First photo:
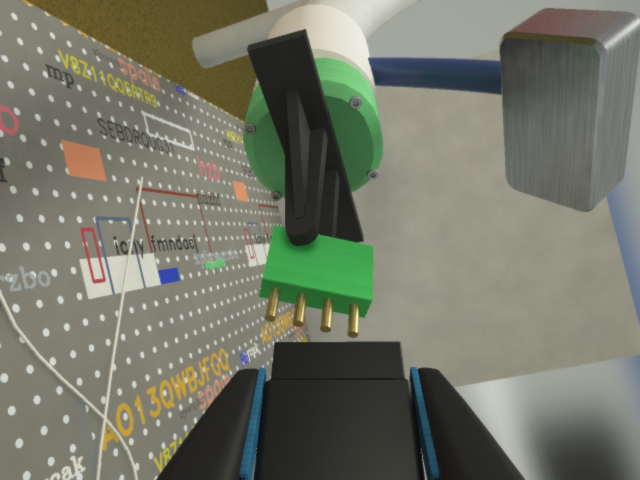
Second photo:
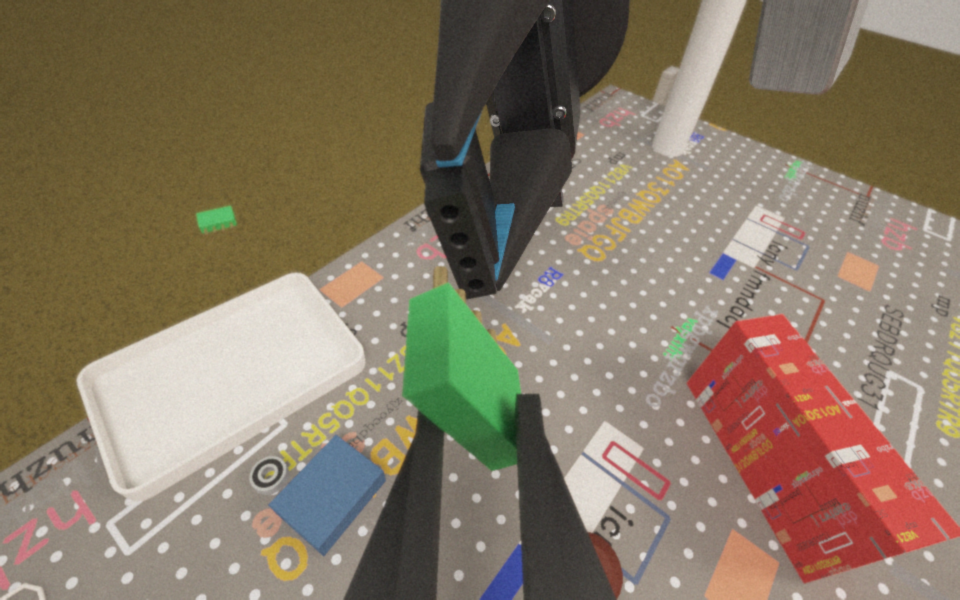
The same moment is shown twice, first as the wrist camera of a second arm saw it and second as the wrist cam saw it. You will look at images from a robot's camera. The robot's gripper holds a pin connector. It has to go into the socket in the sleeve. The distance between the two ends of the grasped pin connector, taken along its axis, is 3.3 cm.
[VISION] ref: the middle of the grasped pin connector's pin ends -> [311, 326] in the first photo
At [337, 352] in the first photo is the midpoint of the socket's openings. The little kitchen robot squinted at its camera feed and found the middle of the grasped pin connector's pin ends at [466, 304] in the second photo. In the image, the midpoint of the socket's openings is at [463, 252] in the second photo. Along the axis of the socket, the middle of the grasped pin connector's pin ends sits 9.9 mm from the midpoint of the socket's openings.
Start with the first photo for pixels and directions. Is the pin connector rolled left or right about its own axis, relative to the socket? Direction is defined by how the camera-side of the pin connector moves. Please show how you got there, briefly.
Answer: Across its leading end, its midline runs from [265, 317] to [357, 335]
Matched to the socket, that would run from [265, 324] to [359, 328]
So it's rolled about 14° right
Answer: Right

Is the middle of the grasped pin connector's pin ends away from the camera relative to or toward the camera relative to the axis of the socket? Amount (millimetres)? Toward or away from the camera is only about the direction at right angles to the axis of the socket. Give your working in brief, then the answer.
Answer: The first photo: leading end at [311, 326], socket at [337, 352]
The second photo: leading end at [466, 304], socket at [463, 252]
Let g be the gap along the axis, d the offset away from the first photo's camera, and s the offset to the right in the first photo
s ≈ -7.1 mm
In the first photo it looks 7.2 mm out along the axis: 0.81 g - 0.59 d - 0.02 s = 7.2
In the second photo it looks 0.5 mm across the axis (right is positive): -0.96 d - 0.28 s = 0.5
Solving: g = 9.8 mm, d = 1.6 mm
Answer: Away, 1.6 mm

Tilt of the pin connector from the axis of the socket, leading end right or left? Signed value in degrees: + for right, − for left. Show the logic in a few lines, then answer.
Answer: Leading end at [311, 326]
30 mm back along its center line: [320, 251]
If it were straight, that would be at [314, 254]
The difference has a component of 6.2 px right
At about 3.07 px/mm, that's 6.2 / 3.07 = 2.0 mm
Its back end leans asin(2.0 / 30) = 4° that way, so its leading end points left
Answer: -4

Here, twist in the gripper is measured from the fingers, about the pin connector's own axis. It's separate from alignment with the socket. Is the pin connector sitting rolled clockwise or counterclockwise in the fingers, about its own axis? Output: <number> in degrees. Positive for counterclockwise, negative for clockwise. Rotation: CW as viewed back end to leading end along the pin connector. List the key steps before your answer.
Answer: Across its leading end, its midline runs from [265, 317] to [357, 335]
Square in the fingers, that would run from [267, 331] to [358, 321]
So it's rolled about 28° counterclockwise
Answer: 28

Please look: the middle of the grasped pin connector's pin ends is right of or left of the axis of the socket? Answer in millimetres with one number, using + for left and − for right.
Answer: 7.1

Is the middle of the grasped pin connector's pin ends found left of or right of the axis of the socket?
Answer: Left

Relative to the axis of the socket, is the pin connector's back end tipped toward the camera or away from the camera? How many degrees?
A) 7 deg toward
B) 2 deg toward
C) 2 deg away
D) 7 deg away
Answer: B
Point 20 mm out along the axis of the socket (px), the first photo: [336, 296]
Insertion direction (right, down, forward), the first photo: [-0.01, 0.67, -0.74]
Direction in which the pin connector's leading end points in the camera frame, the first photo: [-0.08, 0.69, -0.72]
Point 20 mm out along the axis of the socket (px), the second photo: [465, 318]
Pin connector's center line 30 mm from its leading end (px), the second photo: [472, 416]
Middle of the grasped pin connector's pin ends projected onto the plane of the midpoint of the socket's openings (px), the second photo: [466, 274]
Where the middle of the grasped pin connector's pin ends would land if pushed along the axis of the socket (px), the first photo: [310, 355]

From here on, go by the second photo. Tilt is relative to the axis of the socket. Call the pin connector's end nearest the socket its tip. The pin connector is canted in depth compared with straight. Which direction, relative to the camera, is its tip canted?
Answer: Away from the camera

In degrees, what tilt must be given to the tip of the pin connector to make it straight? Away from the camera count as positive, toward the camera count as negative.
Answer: -4°

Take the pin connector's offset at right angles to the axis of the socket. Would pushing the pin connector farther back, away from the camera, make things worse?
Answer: Yes

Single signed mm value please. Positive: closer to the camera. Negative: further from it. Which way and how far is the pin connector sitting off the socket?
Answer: -7.3
